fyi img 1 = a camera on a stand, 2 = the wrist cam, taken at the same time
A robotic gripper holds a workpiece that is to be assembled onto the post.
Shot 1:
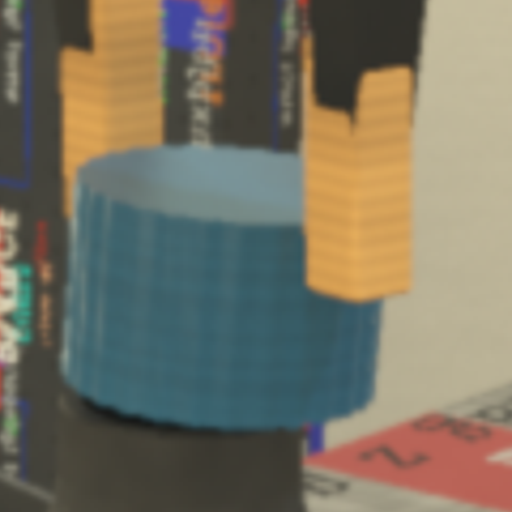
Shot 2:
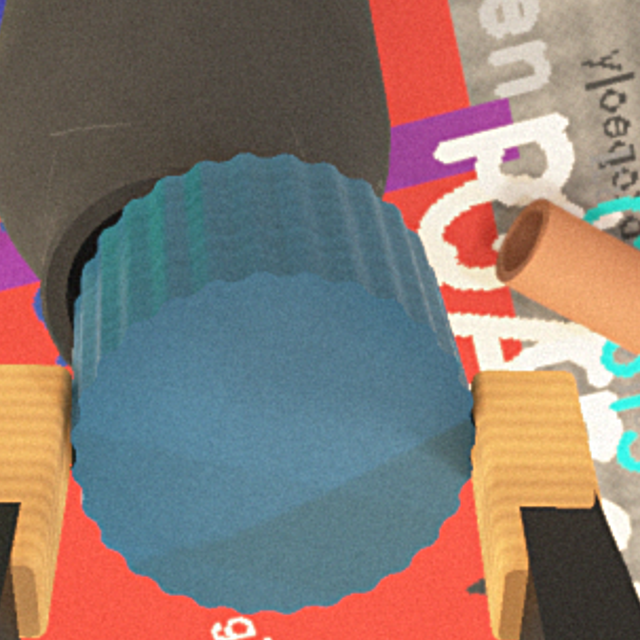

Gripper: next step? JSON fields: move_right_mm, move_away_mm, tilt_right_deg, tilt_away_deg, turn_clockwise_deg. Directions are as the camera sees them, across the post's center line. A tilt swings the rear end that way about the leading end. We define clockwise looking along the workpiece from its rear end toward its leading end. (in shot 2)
{"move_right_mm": -7.8, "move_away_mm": -0.3, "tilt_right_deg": -2, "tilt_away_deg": 2, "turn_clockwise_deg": 0}
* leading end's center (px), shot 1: (218, 381)
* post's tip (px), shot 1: (181, 399)
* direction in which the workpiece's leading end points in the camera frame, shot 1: [-0.08, 0.93, 0.35]
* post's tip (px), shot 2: (184, 302)
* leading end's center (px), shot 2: (258, 324)
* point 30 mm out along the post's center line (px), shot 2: (181, 467)
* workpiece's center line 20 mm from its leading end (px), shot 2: (272, 428)
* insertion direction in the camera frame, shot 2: [-0.05, -0.63, 0.77]
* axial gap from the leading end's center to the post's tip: 4.2 mm
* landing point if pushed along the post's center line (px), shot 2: (257, 304)
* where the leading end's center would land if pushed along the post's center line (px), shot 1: (218, 414)
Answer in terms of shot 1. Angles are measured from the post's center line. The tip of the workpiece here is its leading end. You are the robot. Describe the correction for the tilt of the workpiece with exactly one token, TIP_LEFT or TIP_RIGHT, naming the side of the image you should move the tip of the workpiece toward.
TIP_RIGHT
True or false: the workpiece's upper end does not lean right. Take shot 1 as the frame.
false
